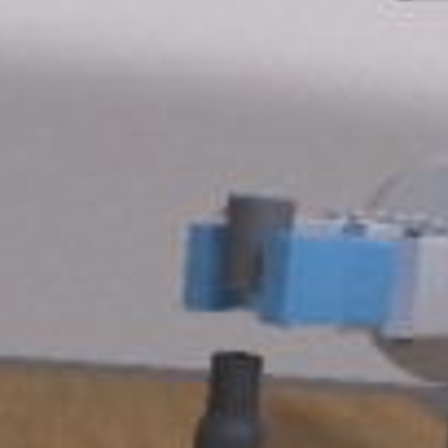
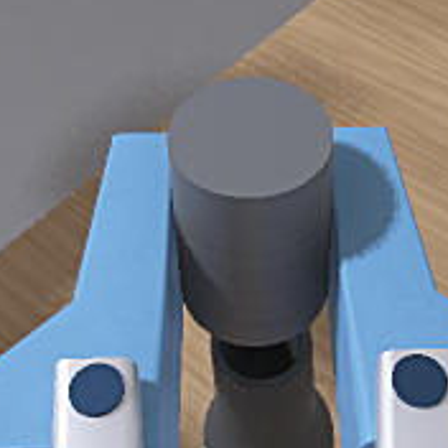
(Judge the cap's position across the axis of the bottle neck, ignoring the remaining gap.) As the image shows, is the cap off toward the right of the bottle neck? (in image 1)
Yes
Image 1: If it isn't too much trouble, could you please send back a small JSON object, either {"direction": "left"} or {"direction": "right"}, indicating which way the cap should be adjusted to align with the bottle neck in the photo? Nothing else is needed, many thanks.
{"direction": "left"}
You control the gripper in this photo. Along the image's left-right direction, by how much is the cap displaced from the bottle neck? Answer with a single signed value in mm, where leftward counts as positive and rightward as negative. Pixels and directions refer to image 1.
-1.9 mm
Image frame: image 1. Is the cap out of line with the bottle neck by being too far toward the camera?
No
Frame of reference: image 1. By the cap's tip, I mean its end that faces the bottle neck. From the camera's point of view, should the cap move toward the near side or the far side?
Toward the near side.
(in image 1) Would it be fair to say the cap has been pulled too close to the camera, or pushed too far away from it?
pushed
